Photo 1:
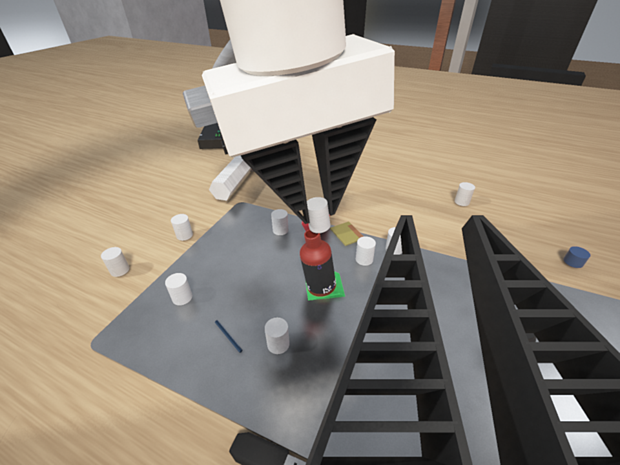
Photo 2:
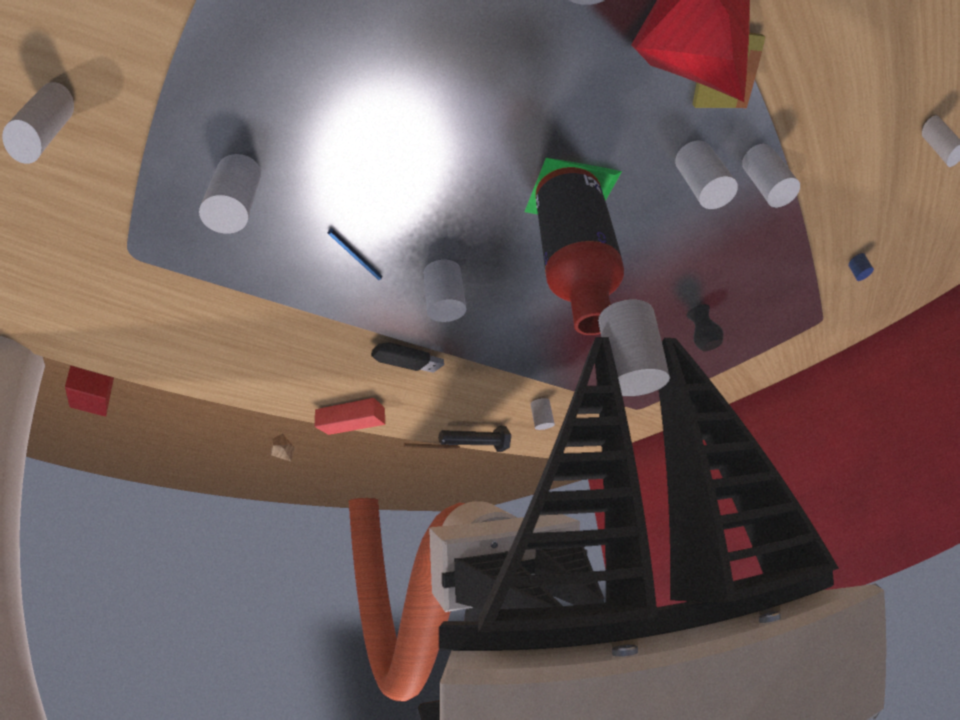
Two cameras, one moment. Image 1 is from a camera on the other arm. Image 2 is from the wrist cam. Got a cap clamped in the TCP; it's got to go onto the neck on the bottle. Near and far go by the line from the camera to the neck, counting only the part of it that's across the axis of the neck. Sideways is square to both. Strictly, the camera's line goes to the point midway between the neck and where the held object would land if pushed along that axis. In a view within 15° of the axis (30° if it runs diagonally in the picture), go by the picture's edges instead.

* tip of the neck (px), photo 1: [311, 233]
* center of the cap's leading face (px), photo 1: [319, 226]
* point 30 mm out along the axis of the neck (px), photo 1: [306, 202]
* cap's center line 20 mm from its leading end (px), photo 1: [316, 206]
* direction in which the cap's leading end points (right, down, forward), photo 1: [0.15, 0.75, 0.64]
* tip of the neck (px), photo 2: [594, 324]
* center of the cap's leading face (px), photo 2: [626, 315]
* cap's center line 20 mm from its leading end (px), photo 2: [638, 375]
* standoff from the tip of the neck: 0.1 mm
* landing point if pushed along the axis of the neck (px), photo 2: [626, 315]
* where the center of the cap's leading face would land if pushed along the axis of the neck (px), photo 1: [319, 226]
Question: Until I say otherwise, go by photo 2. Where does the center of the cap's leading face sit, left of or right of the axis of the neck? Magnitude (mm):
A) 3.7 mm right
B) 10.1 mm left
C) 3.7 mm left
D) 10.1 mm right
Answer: D
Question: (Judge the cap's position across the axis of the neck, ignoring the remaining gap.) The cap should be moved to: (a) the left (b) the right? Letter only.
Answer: a
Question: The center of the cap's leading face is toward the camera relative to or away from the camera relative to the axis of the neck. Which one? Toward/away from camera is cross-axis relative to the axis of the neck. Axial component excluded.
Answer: toward
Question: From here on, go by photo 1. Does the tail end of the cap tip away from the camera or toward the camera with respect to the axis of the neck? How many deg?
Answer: 0 deg
